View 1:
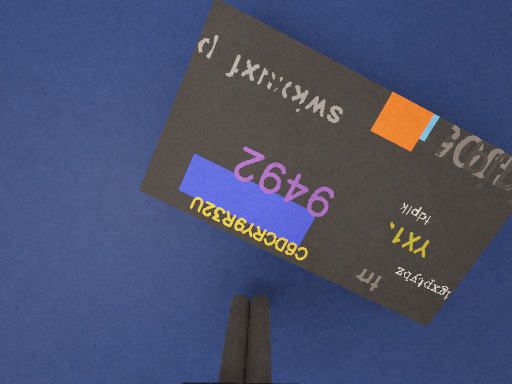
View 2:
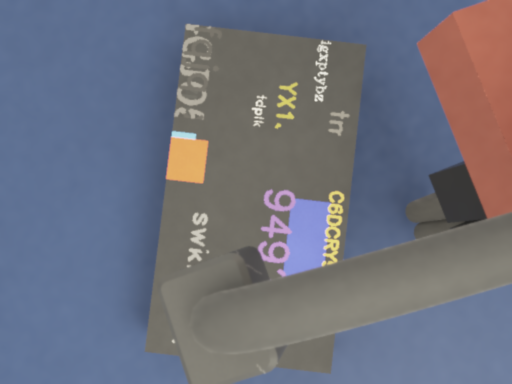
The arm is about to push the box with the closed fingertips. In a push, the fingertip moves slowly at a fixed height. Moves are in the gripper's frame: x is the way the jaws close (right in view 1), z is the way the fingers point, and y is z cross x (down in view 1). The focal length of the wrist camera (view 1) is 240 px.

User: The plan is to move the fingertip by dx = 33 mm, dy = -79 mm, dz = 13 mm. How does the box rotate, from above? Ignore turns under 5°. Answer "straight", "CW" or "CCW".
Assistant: CW
